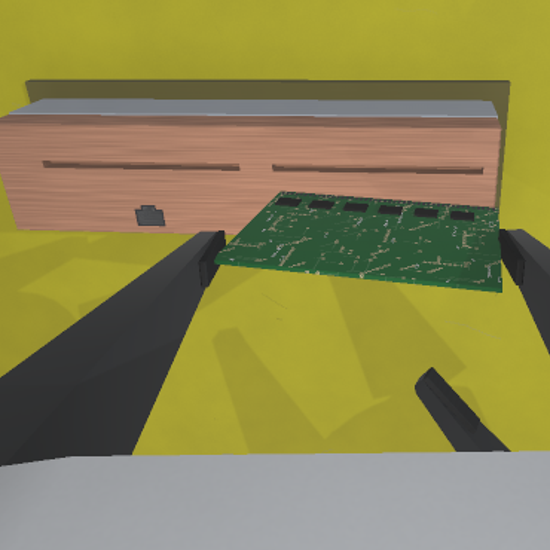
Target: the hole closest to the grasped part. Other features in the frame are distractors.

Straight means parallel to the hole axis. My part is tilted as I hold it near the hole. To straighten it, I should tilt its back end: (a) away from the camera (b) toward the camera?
a
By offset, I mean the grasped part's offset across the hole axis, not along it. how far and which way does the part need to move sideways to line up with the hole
7 mm left
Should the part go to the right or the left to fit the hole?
It should go to the left.
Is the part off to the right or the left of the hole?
It's off to the right.
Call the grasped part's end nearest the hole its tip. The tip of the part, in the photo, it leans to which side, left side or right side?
right
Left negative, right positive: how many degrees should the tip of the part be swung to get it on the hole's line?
-6°
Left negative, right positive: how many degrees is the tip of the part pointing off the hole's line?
6°
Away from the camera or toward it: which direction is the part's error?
Away from the camera.
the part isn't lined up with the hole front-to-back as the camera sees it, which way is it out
back, away from the camera
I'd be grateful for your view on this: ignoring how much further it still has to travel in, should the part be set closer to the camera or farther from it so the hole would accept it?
closer
